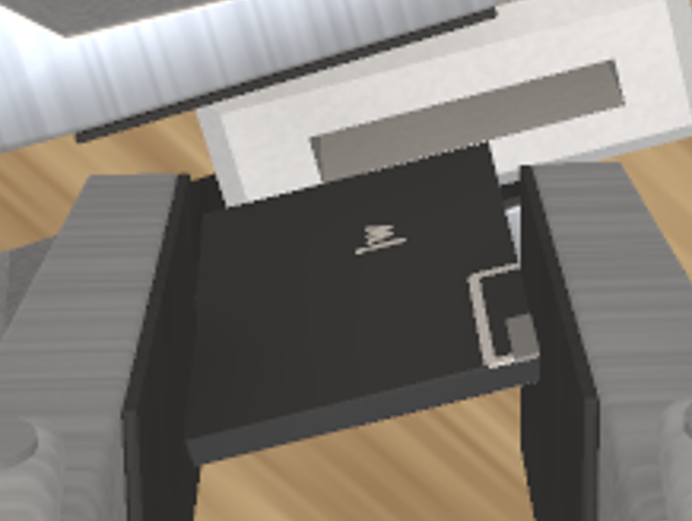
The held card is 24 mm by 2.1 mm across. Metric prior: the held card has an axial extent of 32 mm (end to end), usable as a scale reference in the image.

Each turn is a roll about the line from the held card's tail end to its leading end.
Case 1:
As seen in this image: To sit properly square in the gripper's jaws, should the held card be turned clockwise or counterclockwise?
clockwise
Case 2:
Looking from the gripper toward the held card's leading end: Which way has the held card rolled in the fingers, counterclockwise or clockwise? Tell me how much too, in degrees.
13 degrees counterclockwise
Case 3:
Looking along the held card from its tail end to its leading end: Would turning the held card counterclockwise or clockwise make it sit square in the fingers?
clockwise
